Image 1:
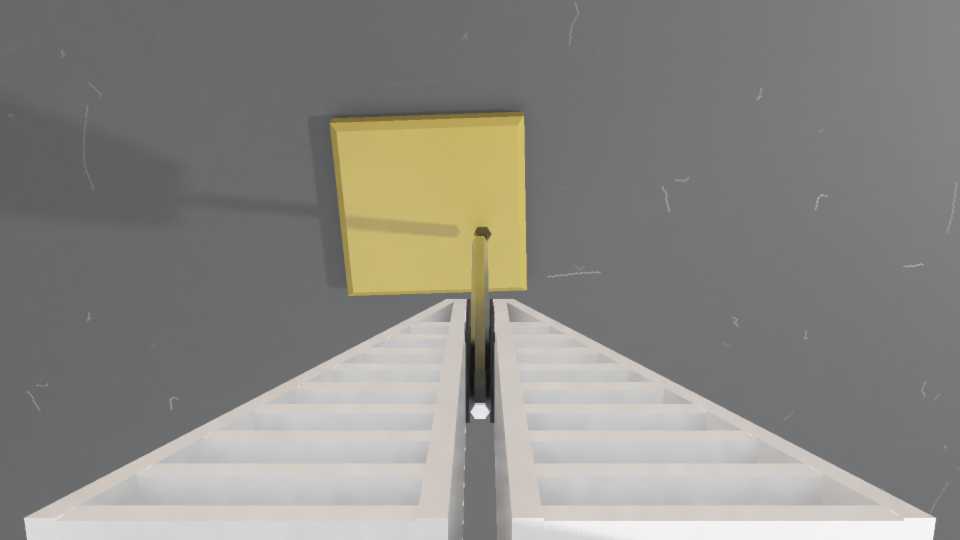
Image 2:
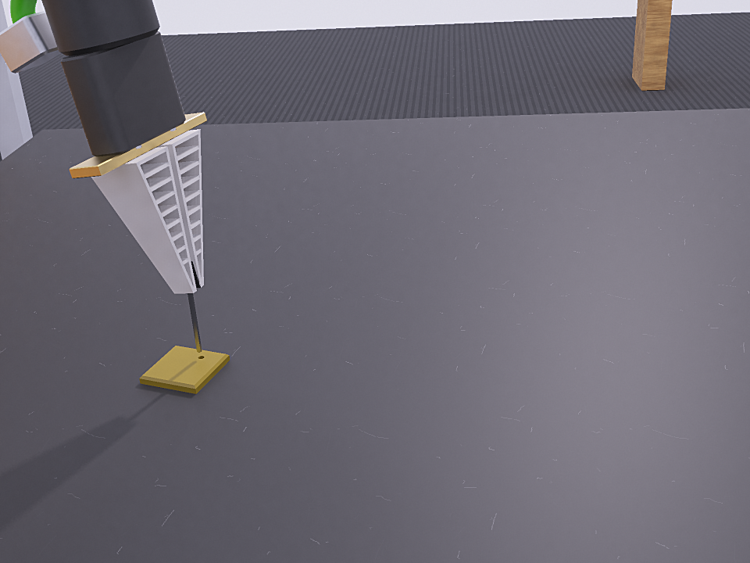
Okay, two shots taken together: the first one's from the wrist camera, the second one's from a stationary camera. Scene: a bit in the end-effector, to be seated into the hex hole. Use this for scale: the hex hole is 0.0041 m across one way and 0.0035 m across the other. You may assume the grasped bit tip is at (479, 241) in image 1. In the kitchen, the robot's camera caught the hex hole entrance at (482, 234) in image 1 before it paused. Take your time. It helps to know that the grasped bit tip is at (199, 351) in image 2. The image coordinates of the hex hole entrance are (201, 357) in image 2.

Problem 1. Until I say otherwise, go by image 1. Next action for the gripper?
Turn the bit 2 degrees counterclockwise, as seen from its back end. Then slide it straight in.

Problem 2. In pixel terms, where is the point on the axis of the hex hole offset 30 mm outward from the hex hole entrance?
(482, 292)

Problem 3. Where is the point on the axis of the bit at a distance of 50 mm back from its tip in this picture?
(479, 354)

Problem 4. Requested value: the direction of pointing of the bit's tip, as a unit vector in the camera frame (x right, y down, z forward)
[0.00, -0.42, 0.91]

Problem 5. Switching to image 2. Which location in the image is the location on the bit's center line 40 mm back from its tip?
(190, 297)

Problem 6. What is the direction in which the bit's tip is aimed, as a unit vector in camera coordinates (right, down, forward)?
[0.05, 0.89, 0.44]

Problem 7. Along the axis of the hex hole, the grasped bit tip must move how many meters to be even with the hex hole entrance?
0.005 m

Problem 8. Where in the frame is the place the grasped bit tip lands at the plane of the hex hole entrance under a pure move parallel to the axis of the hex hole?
(200, 357)

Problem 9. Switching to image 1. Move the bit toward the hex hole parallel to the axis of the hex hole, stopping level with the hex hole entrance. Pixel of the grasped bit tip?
(479, 233)

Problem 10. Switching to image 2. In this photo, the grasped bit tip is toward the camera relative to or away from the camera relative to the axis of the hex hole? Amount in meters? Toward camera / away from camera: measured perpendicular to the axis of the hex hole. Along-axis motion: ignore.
0.000 m
